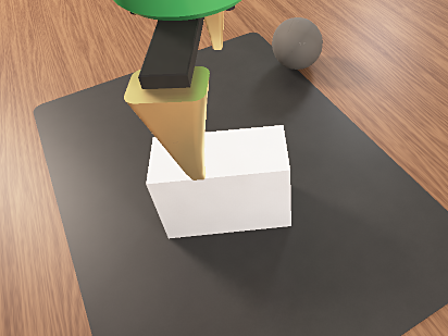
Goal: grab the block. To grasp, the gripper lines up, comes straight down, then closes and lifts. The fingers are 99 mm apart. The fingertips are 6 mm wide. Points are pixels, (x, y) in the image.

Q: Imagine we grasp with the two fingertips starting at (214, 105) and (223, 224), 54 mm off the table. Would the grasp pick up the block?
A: Yes
